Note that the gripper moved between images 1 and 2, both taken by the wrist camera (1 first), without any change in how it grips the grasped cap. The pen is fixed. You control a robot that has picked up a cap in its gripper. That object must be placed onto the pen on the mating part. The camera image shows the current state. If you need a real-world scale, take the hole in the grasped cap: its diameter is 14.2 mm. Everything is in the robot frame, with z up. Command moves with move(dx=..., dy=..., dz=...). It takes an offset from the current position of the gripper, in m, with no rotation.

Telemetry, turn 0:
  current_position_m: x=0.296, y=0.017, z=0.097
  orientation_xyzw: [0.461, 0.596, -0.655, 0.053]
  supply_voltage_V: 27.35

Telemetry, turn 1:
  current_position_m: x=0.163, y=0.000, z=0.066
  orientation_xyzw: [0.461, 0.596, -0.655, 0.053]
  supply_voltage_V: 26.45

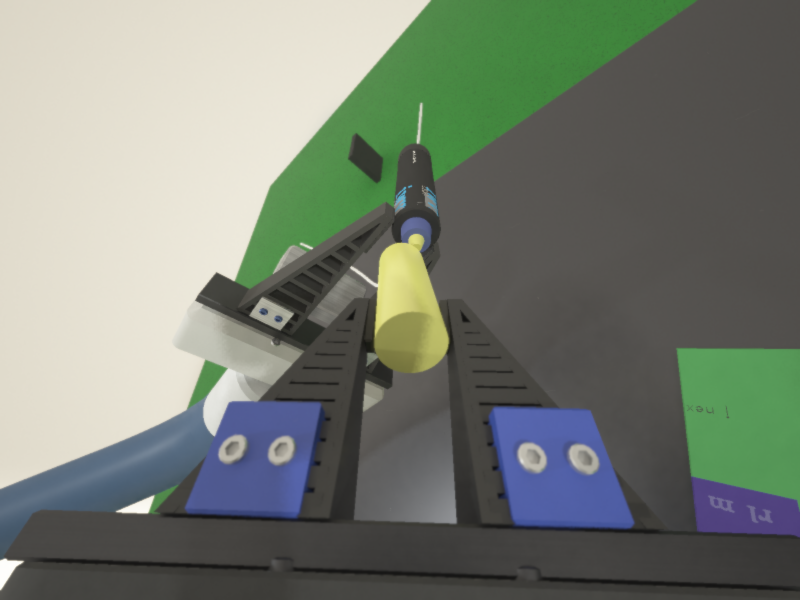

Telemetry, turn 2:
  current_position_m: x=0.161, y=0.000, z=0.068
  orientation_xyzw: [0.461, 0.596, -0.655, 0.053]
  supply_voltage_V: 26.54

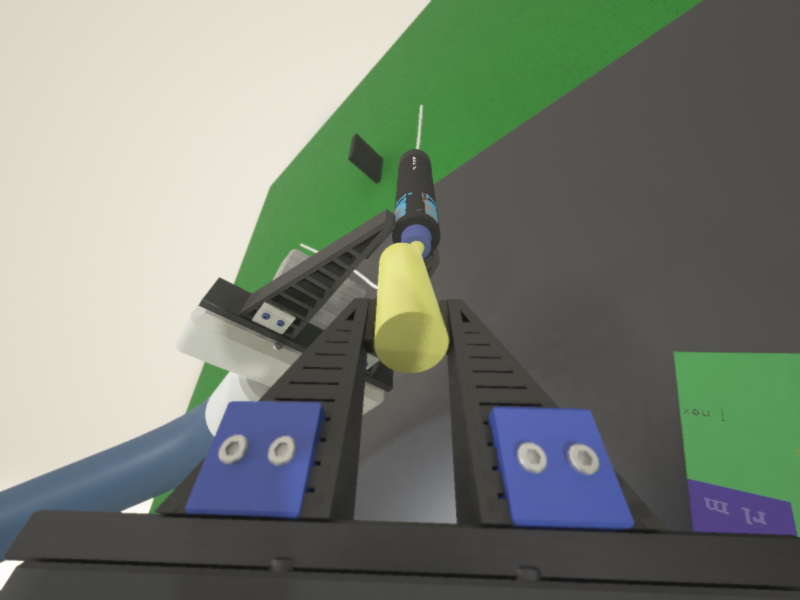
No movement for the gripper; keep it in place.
move(dx=0.000, dy=0.000, dz=0.000)

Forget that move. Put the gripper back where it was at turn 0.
move(dx=0.135, dy=0.017, dz=0.029)

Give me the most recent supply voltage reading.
26.54 V
